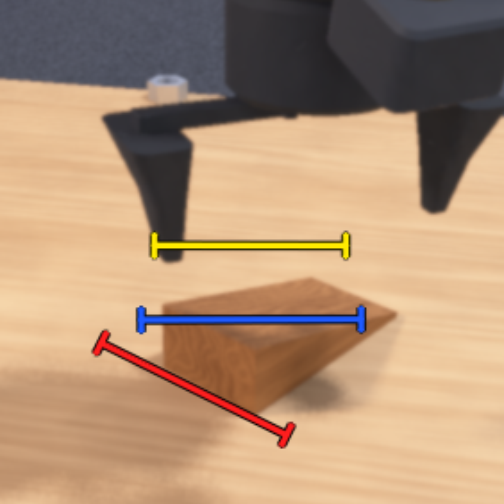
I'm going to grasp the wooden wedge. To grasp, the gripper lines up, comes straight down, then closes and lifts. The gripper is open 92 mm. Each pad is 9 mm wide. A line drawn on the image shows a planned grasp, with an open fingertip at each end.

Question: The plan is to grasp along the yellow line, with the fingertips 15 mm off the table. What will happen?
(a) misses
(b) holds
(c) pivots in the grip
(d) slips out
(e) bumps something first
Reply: a
